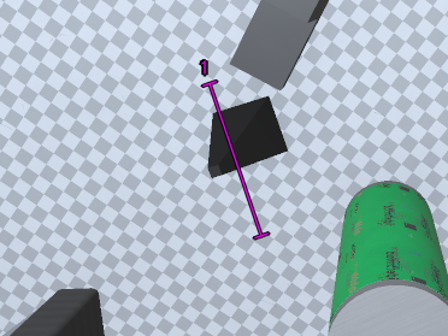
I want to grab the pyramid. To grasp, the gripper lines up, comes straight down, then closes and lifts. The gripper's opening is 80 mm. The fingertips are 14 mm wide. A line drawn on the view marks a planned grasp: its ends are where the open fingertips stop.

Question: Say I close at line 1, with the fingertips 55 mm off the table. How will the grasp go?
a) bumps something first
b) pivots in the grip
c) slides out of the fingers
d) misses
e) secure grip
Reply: e
